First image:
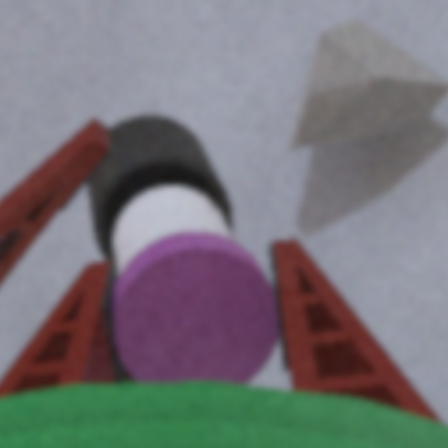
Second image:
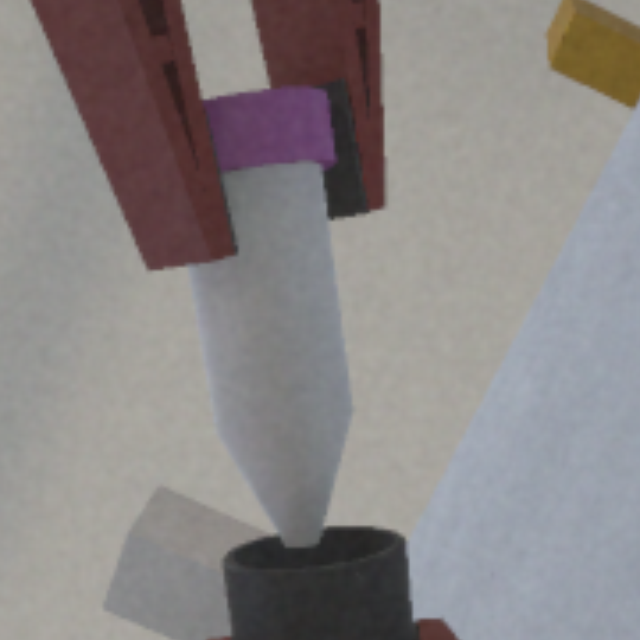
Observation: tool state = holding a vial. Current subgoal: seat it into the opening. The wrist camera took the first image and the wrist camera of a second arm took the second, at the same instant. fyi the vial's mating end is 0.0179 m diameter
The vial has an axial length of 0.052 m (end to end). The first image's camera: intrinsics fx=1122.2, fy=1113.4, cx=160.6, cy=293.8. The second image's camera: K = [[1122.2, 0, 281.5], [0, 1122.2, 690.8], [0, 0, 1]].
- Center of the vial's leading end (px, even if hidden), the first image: [161, 213]
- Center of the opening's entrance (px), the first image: [163, 223]
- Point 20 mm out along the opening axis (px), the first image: [177, 265]
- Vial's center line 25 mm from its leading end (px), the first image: [176, 259]
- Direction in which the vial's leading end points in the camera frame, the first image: [-0.09, -0.35, 0.93]
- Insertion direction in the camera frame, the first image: [-0.10, -0.39, 0.91]
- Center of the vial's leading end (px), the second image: [303, 544]
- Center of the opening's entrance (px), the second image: [313, 547]
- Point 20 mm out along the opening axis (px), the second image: [296, 391]
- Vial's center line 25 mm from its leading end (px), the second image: [273, 349]
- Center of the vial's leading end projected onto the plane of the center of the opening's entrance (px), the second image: [303, 546]
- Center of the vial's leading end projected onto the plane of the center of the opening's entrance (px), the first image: [161, 212]
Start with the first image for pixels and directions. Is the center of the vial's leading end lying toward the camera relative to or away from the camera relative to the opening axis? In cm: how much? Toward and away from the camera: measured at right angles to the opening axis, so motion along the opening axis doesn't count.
0.19 cm toward
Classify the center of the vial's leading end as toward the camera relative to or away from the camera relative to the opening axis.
Toward
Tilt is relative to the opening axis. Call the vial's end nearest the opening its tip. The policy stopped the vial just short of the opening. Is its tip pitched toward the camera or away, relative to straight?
Its tip is pitched away from the camera.
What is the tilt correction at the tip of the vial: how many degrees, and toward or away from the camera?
3° toward the camera
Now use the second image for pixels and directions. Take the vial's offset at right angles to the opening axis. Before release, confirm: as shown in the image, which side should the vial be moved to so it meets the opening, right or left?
Right
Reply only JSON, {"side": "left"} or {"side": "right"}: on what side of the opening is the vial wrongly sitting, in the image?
{"side": "left"}
